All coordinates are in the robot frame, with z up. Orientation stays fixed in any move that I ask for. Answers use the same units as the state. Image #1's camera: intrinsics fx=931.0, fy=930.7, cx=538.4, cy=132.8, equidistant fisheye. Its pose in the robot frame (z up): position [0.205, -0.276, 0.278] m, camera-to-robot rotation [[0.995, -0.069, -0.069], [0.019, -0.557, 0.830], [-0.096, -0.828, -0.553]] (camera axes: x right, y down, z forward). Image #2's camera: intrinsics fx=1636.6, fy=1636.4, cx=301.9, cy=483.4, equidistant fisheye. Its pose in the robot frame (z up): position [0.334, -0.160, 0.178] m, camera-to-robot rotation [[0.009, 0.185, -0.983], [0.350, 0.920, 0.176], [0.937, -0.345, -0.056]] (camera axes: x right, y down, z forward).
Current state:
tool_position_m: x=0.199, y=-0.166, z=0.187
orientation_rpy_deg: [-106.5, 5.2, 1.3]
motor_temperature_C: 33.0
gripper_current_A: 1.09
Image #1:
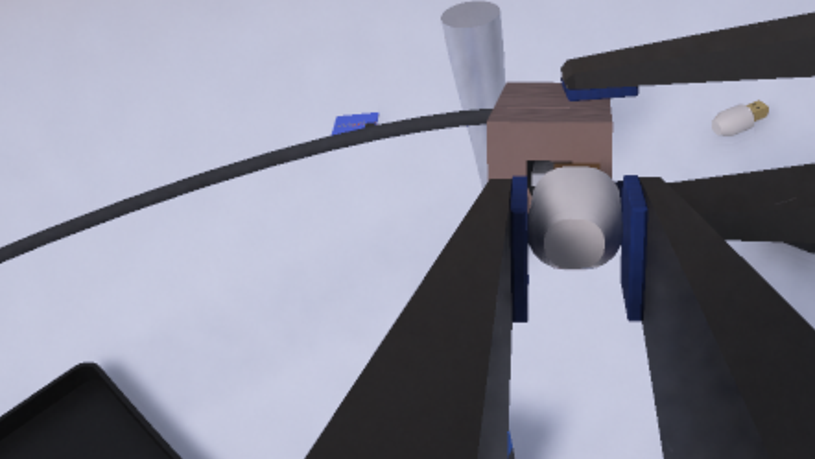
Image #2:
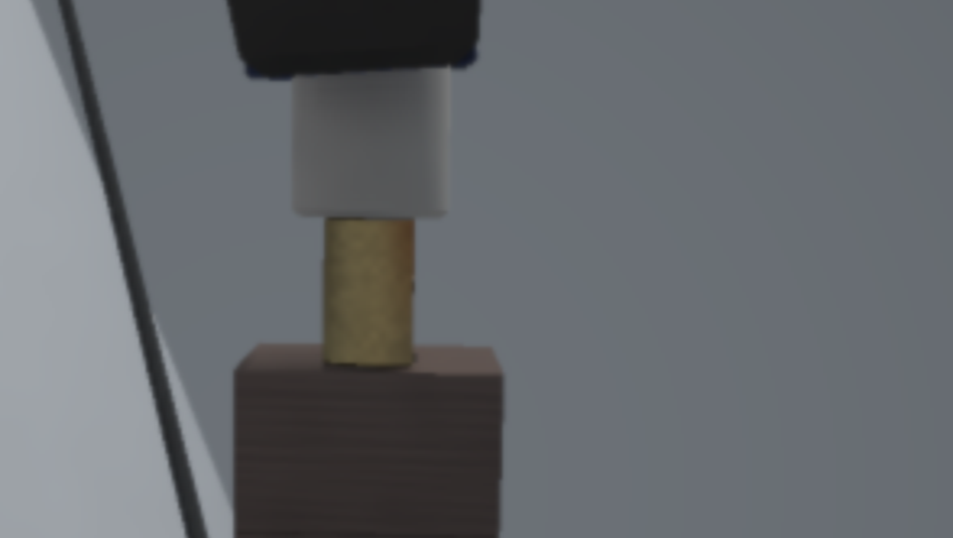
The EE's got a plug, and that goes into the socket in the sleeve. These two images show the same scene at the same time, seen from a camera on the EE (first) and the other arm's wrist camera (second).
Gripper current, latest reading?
1.09 A
